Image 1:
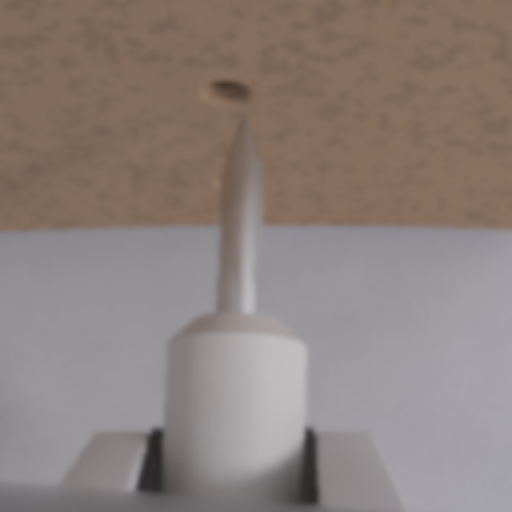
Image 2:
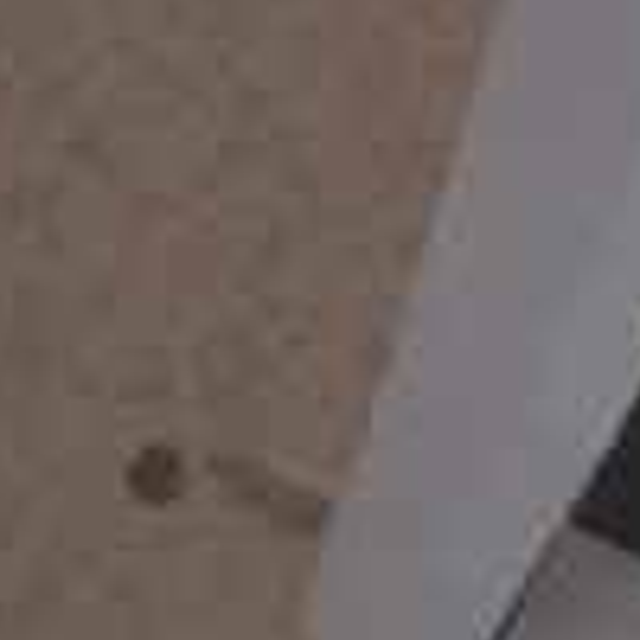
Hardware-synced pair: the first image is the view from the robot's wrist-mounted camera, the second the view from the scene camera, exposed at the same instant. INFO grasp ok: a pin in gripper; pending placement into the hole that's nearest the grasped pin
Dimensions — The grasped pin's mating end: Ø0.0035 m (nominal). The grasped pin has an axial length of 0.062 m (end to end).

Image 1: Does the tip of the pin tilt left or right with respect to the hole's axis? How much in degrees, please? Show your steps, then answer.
Tip at [245, 114]
30 mm back along its center line: [232, 467]
If it were straight, that would be at [242, 465]
The difference has a component of 9.6 px left
At about 12.76 px/mm, that's 9.6 / 12.76 = 0.8 mm
Its rear end leans asin(0.8 / 30) = 2° that way, so its tip points right
Answer: 2° right
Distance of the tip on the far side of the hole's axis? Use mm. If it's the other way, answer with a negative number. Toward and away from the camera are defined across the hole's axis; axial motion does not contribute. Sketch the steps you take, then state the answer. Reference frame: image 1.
Image 1: tip at [245, 114], hole at [225, 93]
Image 2: tip at [208, 459], hole at [157, 478]
Let g be the gap along the axis, d the offset away from image 1's camera, and s the offset to the right in image 1
s ≈ 1.7 mm
In image 1 it looks 1.8 mm out along the axis: 0.88 g + 0.47 d = 1.8
In image 2 it looks -2.2 mm across the axis (down is positive): 0.93 d - 0.37 s = -2.2
Solving: g = 2.9 mm, d = -1.7 mm
Answer: -1.7
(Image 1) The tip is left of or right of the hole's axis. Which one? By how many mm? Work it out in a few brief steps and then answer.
Tip at [245, 114], hole at [225, 93]
Gap along the axis ≈ 2.9 mm
Pushed straight in, it lands at [245, 85]
Its miss has a component of 19.9 px right
Scale that way ≈ 11.65 px/mm
Offset = 19.9 / 11.65 = 1.7 mm
Answer: 1.7 mm right
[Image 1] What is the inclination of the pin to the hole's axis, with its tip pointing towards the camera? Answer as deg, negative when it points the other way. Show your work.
If it were straight, the pin would be seen about 63° from end-on
It's seen about 66° from end-on
Its rear end leans 66 - 63 = 3° away from the camera, so its tip points towards the camera
Answer: 3
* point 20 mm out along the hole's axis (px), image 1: [222, 311]
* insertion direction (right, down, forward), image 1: [0.00, -1.00, 0.10]
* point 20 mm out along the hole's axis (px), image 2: [346, 550]
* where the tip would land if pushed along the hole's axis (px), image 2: [181, 450]
